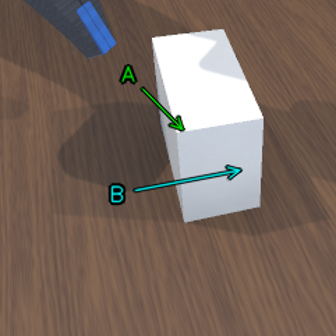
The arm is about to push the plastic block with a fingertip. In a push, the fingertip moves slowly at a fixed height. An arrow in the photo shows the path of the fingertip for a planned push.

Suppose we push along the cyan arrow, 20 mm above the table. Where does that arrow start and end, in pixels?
From (135, 190) to (239, 170)

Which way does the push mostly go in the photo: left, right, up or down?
right

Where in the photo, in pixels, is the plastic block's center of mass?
(204, 120)

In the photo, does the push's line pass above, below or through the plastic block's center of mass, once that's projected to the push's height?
Below it

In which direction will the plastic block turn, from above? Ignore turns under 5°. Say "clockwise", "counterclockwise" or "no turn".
counterclockwise
